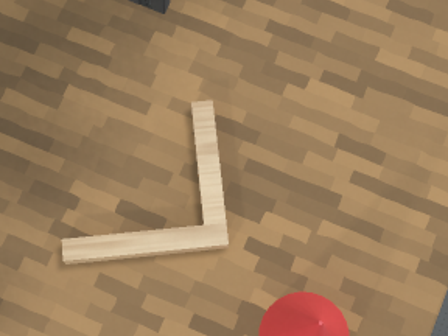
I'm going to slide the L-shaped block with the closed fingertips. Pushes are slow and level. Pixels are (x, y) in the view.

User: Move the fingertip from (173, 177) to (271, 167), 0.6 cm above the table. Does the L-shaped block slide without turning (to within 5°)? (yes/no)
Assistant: no
